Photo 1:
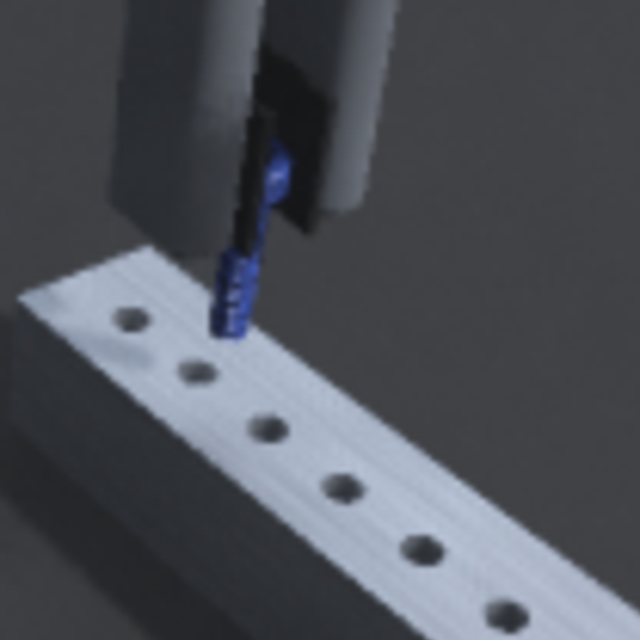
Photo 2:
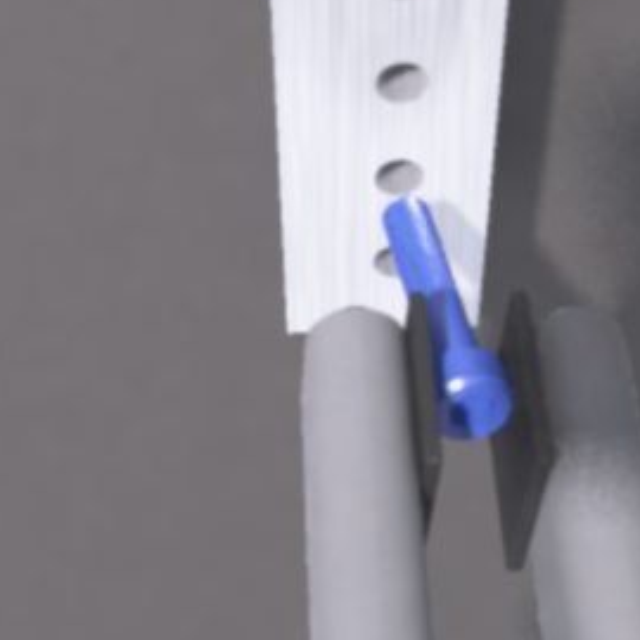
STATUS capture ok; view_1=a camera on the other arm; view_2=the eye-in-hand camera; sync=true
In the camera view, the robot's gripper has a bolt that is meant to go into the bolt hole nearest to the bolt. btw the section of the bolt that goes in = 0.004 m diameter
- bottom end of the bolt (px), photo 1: (227, 328)
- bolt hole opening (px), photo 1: (197, 372)
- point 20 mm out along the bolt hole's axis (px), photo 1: (219, 205)
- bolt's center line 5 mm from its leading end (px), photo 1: (233, 293)
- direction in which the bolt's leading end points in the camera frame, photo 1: [-0.11, 0.75, 0.65]
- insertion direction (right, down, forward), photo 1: [-0.11, 0.87, 0.49]
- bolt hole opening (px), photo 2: (399, 177)
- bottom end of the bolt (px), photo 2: (405, 214)
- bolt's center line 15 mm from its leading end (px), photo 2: (446, 336)
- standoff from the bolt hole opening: 7.5 mm
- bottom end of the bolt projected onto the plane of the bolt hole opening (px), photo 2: (398, 150)
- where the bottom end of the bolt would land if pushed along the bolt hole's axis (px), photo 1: (219, 388)

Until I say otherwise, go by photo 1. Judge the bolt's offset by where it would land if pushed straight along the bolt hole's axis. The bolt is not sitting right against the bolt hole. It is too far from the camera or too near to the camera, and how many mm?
Too near to the camera, by 2.2 mm.

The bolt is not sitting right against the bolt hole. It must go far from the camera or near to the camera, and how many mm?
Far from the camera, by 2.2 mm.

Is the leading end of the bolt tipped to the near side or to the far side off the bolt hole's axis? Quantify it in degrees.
11° to the far side

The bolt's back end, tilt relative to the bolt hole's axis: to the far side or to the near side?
near side
